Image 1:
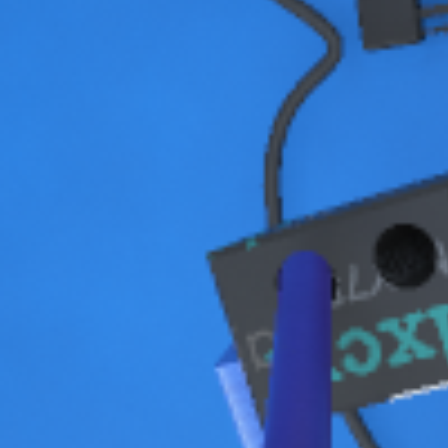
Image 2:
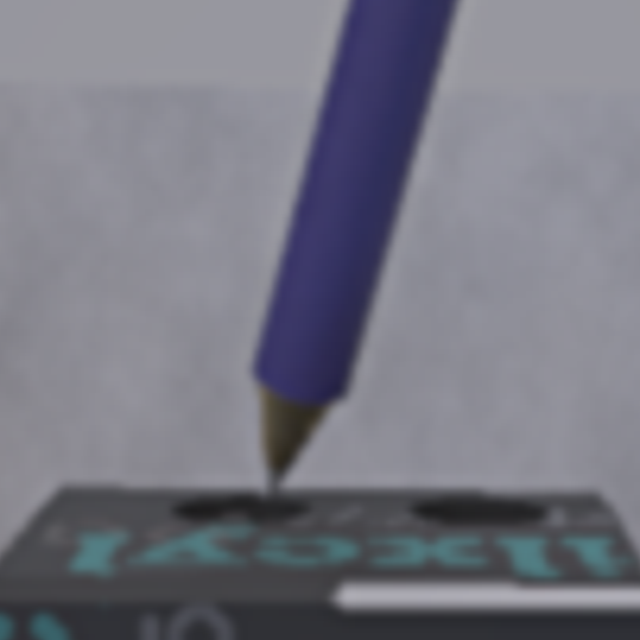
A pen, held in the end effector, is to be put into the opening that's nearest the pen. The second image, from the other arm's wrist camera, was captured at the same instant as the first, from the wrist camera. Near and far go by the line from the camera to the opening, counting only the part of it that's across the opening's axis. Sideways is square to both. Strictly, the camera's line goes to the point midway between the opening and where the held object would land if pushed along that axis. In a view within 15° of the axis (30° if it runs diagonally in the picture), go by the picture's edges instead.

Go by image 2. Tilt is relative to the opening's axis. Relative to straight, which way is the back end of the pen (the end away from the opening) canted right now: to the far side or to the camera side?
Camera side

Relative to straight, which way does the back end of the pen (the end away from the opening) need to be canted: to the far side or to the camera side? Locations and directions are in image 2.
Far side

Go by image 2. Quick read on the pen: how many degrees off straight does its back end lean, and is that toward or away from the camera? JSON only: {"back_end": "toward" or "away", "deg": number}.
{"back_end": "toward", "deg": 15}

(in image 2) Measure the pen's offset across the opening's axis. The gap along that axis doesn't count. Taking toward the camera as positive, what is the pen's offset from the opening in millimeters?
-4.8 mm

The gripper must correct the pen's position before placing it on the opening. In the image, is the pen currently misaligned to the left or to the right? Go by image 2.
To the right

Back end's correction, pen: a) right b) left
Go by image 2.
b

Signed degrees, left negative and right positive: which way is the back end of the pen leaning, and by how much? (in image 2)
+13°
